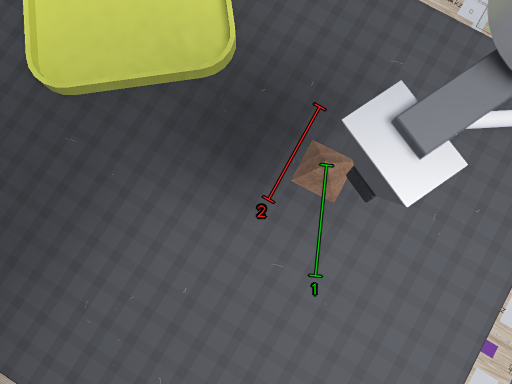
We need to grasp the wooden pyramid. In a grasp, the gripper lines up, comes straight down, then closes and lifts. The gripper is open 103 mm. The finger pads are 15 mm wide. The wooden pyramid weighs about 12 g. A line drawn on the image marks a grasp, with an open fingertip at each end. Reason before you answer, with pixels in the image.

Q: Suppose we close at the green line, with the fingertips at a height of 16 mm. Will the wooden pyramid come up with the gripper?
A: Open fingertips: [315, 275] and [326, 165]
Way in: a finger hits the wooden pyramid at [328, 162].
Answer: No
